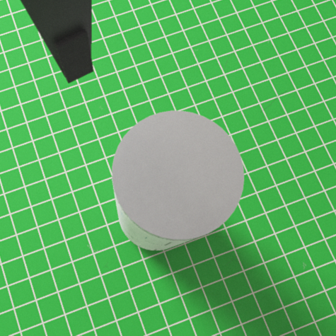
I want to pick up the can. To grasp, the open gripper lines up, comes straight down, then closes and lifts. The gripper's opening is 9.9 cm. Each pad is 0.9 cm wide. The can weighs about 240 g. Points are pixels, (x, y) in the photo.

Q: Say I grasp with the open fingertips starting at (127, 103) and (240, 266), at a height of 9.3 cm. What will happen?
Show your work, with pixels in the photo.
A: Way in: clear.
The fingers overlap it by 4.1 cm from their tips.
Width at the pads: 5.1 cm
Once gripped, the pads press on it about 10° from head-on.
Weight: about 240 g
Center of mass: (163, 198), 0.9 cm horizontally from the middle of where it's gripped
The pads can hold that.
Answer: It's held firmly, and lifts cleanly.
